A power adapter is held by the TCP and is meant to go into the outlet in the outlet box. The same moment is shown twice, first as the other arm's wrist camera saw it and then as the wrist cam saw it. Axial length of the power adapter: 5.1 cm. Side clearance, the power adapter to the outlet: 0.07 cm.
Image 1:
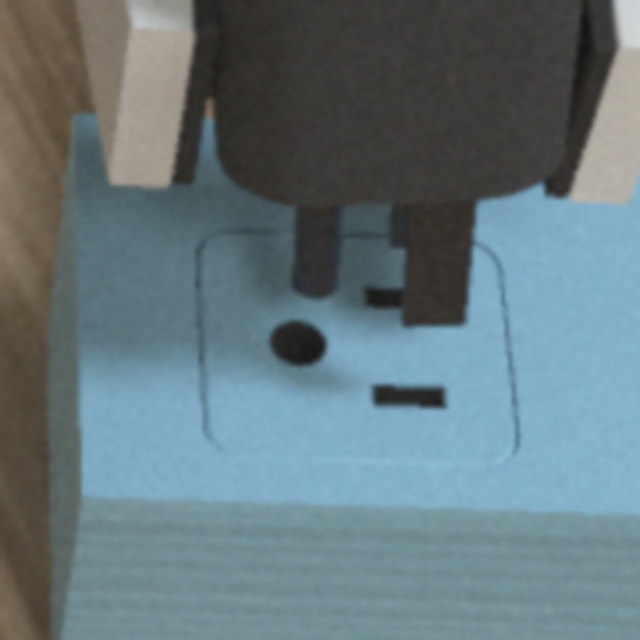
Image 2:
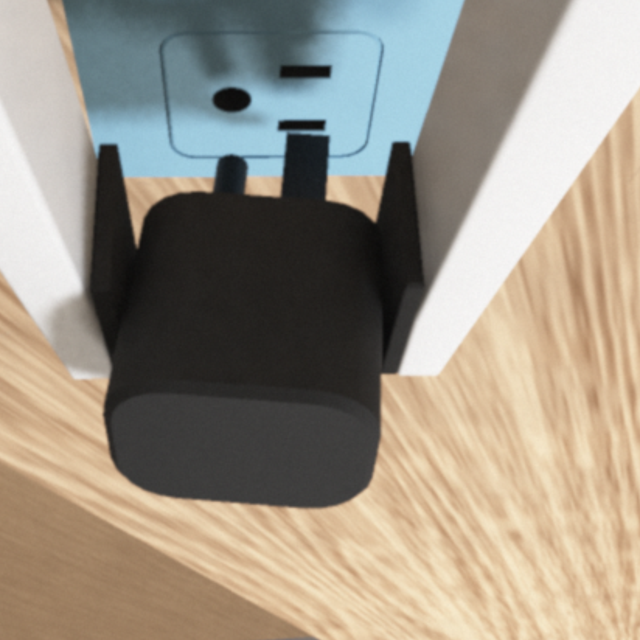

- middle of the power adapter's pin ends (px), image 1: (375, 286)
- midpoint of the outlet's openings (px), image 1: (355, 345)
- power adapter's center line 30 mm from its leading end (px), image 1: (391, 25)
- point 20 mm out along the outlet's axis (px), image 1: (388, 215)
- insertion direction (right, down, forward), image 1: [-0.06, 0.49, 0.87]
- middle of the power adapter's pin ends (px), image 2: (271, 166)
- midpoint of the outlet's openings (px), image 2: (270, 99)
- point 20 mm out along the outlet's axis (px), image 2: (273, 209)
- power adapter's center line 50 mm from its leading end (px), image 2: (240, 448)
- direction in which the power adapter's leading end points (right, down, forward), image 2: [0.08, -0.78, 0.62]
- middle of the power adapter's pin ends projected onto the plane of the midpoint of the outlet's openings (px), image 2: (270, 106)
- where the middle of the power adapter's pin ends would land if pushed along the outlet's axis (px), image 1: (356, 357)
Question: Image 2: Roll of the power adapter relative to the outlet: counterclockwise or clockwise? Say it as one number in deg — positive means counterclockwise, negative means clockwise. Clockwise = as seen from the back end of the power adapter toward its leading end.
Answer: 0
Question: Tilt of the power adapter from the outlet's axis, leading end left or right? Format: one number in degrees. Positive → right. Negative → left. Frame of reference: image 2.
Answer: +5
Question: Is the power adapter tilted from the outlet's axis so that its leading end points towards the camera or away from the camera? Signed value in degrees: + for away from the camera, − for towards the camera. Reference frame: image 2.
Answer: +13
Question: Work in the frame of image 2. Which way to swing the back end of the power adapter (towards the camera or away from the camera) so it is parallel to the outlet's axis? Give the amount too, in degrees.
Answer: away, 13 deg
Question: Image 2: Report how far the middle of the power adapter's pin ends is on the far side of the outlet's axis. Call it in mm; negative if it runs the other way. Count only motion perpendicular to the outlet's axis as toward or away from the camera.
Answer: +1.6
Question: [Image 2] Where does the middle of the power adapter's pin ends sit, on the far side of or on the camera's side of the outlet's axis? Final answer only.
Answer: far side
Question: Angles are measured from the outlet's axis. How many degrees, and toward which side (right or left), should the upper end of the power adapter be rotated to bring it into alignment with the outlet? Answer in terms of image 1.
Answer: 9° to the right
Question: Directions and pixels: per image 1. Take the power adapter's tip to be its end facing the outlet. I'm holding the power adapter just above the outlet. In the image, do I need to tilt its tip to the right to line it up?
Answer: No
